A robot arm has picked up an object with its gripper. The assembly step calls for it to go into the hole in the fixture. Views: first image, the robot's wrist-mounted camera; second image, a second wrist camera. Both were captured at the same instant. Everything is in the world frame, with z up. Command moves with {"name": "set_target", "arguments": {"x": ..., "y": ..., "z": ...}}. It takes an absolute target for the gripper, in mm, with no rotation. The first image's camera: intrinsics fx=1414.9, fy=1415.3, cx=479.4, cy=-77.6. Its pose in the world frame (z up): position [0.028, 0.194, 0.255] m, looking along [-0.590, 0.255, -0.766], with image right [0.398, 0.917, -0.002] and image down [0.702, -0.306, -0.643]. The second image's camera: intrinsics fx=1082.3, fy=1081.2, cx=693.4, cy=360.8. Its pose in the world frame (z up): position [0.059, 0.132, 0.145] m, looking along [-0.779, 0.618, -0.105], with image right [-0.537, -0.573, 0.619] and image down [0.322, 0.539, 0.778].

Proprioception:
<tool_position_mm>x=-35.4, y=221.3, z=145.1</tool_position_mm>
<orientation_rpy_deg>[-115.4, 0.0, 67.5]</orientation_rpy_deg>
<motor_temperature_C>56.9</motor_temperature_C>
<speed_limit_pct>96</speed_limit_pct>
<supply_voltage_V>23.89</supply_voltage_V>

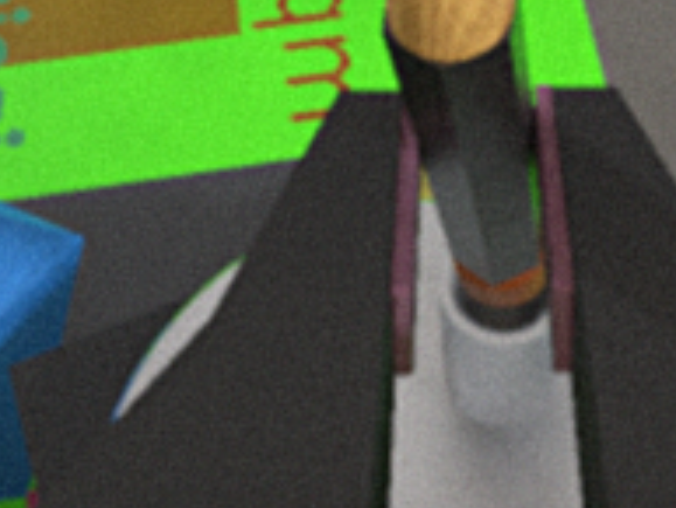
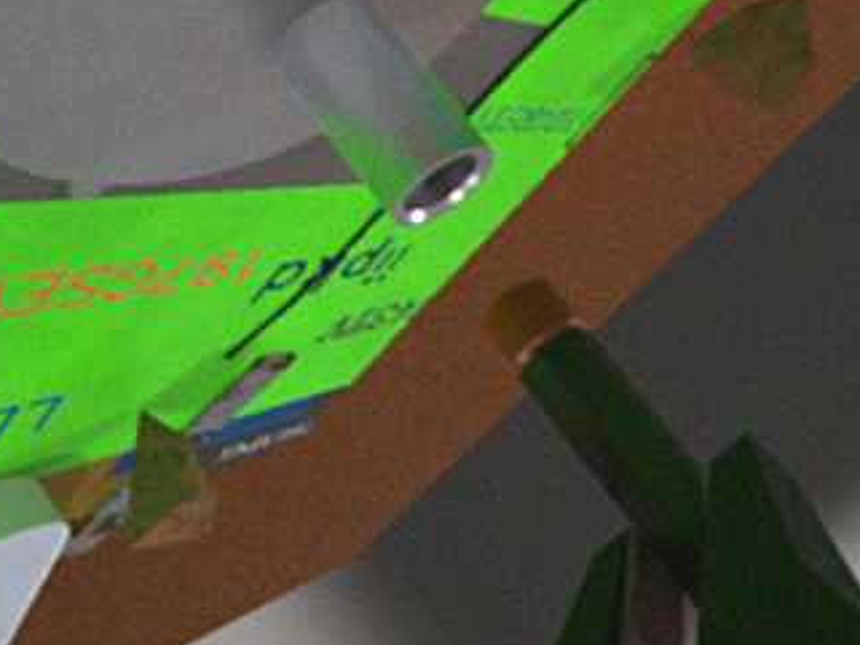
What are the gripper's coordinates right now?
x=-35.4, y=221.3, z=145.1

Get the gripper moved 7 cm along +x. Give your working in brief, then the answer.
Now at x=-35.4, y=221.3, z=145.1
Move by x=70.0, y=0.0, z=0.0
x: -35.4 + 70.0 = 34.6
y: 221.3 + 0.0 = 221.3
z: 145.1 + 0.0 = 145.1
Answer: {"name": "set_target", "arguments": {"x": 34.6, "y": 221.3, "z": 145.1}}
